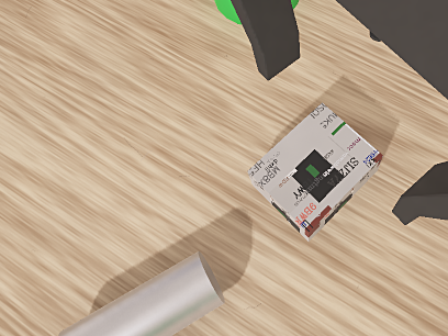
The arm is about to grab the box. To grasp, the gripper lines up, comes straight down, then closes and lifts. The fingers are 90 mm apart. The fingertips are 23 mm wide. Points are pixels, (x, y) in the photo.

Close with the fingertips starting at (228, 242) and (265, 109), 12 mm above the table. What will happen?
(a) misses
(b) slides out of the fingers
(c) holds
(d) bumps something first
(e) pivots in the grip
b
